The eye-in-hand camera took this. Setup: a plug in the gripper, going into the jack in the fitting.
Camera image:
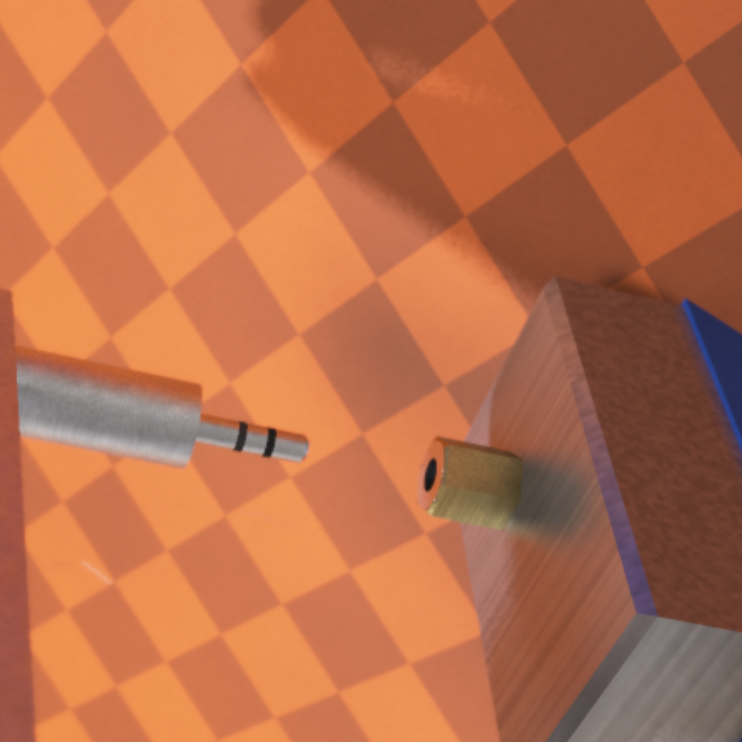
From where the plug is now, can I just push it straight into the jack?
Yes. It's lined up and straight, so slide it straight in.
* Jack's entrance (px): x=430, y=475
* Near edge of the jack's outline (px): x=436, y=476
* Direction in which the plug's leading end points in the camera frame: [0.96, 0.19, 0.20]
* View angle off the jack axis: 71°
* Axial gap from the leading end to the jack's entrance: 15.8 mm
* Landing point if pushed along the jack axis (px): x=431, y=475
